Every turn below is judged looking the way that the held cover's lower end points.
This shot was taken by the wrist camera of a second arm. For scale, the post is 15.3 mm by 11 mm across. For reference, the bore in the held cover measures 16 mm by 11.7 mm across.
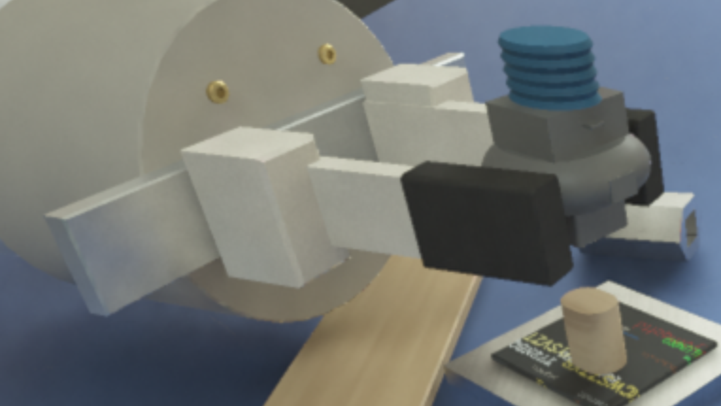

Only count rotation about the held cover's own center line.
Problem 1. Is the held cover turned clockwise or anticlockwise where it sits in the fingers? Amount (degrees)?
clockwise, 19°
